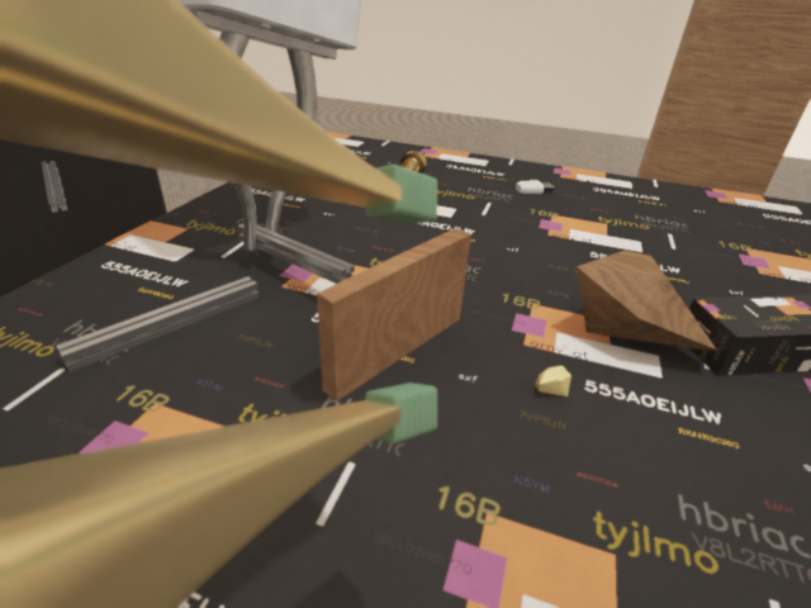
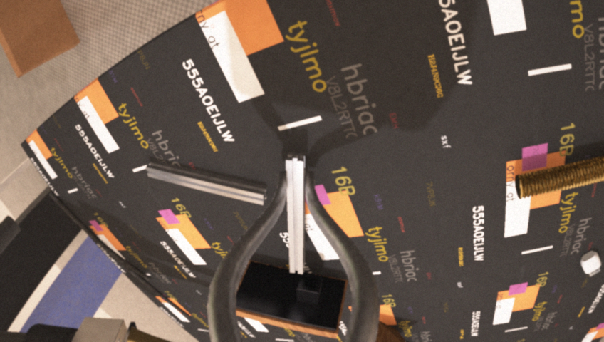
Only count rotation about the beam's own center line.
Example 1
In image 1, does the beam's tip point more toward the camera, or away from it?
Toward
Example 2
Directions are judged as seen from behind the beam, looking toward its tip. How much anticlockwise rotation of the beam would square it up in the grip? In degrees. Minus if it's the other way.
8.9
